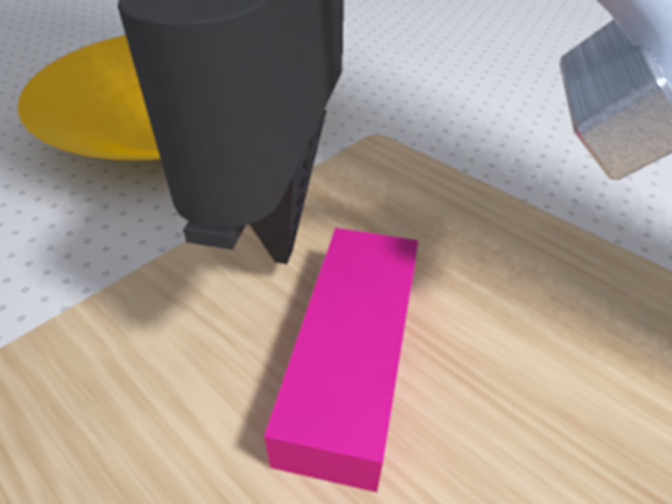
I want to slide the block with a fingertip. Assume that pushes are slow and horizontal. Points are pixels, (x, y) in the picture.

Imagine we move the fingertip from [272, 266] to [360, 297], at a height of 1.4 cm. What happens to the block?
It slides, and turns clockwise by about 20° (seen from above).
